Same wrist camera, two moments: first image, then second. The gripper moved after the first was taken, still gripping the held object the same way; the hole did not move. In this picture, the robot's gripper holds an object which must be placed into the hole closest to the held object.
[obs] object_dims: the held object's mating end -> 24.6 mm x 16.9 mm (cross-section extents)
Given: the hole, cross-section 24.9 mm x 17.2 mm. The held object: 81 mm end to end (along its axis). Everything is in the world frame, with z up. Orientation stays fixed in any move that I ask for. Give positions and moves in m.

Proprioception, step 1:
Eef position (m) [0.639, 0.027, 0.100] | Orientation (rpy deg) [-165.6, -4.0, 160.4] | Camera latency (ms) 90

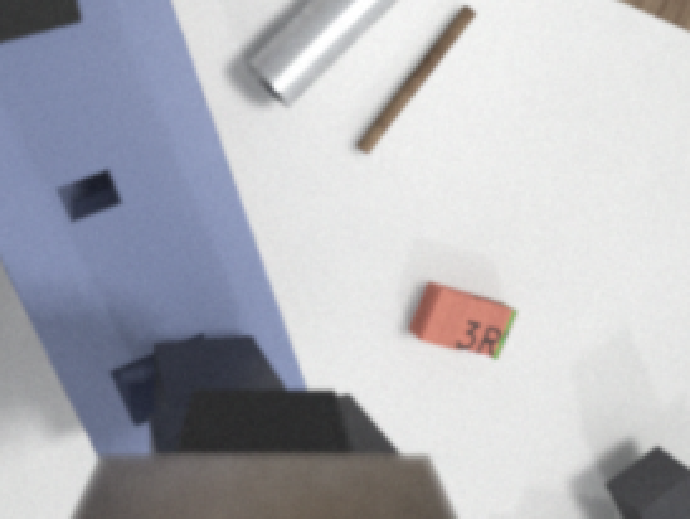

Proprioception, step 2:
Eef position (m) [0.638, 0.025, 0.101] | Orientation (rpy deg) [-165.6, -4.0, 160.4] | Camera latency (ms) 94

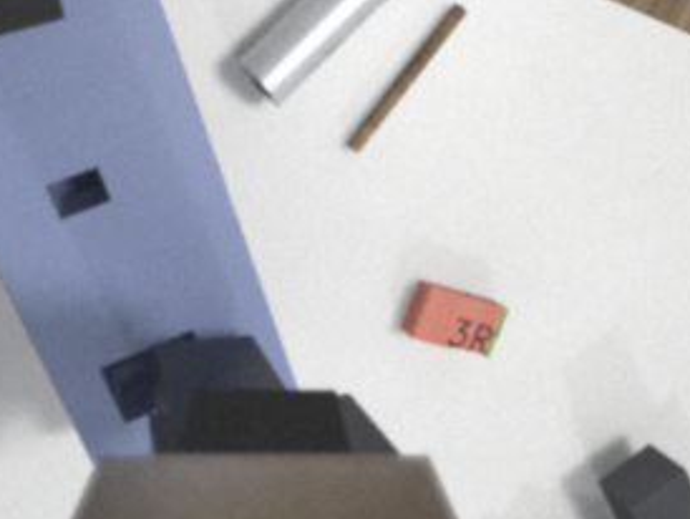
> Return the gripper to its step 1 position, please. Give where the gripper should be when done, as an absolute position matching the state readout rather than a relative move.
[0.639, 0.027, 0.100]
